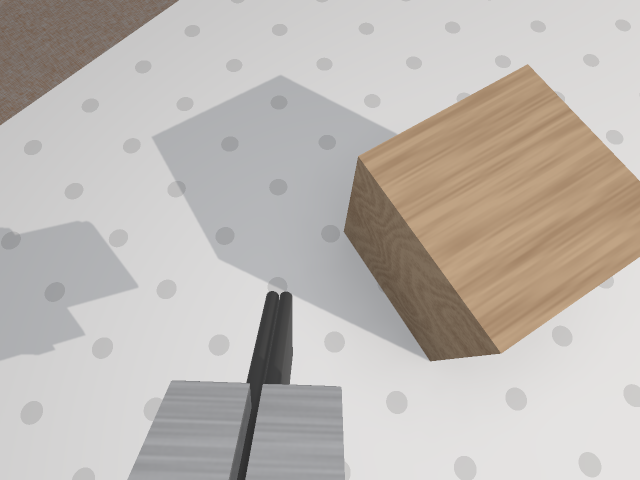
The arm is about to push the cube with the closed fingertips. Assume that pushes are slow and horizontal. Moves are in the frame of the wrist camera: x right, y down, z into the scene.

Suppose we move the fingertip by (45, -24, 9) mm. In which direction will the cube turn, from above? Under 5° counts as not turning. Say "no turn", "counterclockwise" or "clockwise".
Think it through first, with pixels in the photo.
The push goes from (280, 327) to (441, 235).
In the photo, it goes mostly right.
The center of mass is at (473, 229). Projected to the push's height, it's at (503, 202).
The push's line passes through the center of mass.
Pushing right, through the center of mass, slides it with almost no turn.
Answer: no turn

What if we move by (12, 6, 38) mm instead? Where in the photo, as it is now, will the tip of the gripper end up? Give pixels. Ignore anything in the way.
(325, 320)
